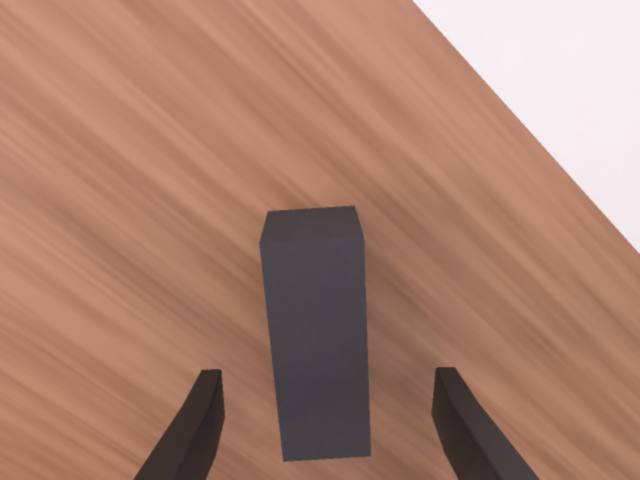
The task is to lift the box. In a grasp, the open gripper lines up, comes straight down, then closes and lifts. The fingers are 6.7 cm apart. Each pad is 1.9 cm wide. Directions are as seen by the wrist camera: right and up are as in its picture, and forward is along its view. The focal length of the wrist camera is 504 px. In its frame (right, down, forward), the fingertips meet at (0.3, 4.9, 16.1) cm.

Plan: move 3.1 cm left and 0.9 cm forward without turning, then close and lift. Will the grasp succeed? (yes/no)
no

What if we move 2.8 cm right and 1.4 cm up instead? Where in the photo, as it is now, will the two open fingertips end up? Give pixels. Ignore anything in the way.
(312, 351) and (521, 350)

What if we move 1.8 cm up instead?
(223, 338) and (433, 337)

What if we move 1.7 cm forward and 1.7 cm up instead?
(232, 330) and (422, 329)

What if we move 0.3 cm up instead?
(223, 385) and (433, 383)

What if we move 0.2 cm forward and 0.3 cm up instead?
(224, 382) and (431, 379)
